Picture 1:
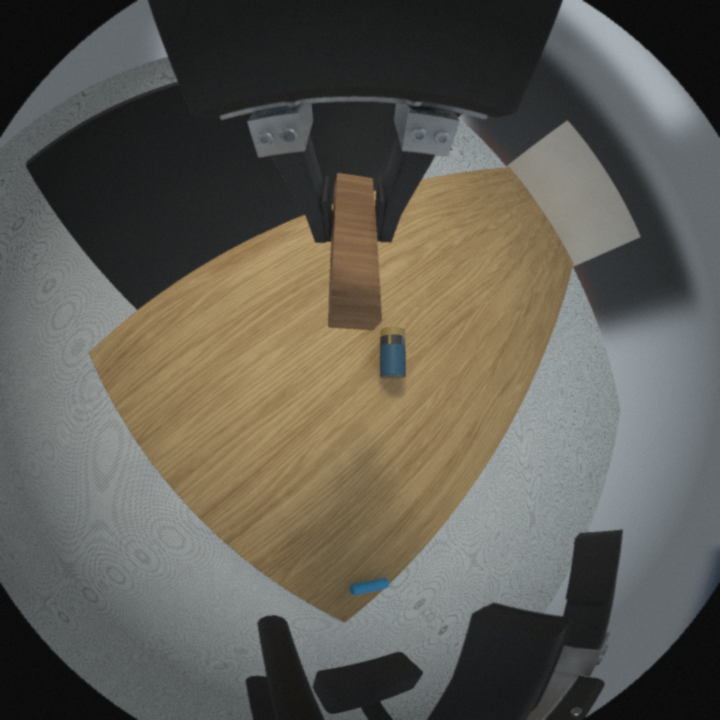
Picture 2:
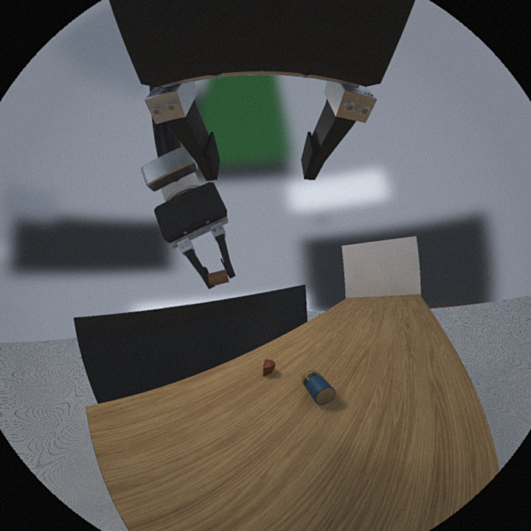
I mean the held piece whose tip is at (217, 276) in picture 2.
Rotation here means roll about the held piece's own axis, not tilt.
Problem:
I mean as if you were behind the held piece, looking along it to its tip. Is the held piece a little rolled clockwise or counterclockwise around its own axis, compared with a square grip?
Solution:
Counterclockwise
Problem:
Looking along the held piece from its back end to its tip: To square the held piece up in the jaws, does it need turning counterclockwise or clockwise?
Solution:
Clockwise
